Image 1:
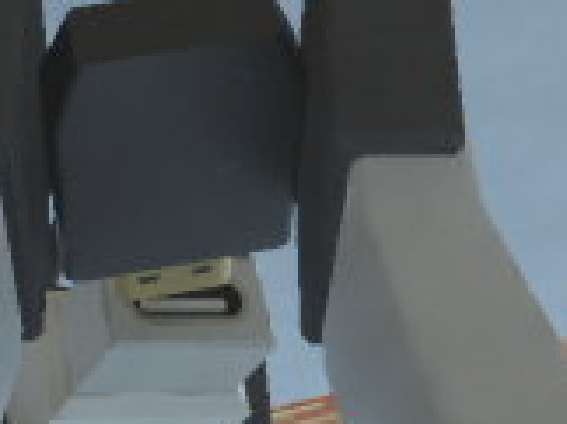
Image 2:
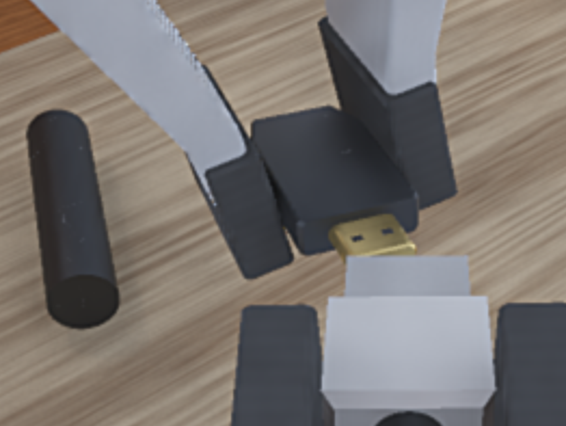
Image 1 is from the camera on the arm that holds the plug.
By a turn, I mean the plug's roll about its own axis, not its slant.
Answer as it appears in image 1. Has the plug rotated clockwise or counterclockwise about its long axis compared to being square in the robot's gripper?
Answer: Counterclockwise

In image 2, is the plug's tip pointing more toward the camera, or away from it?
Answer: Toward

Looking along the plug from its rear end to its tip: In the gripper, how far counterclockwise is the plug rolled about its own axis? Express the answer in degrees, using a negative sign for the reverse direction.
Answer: +11.3

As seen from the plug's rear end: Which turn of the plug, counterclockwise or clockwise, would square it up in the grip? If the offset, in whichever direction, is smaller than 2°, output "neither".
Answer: Clockwise
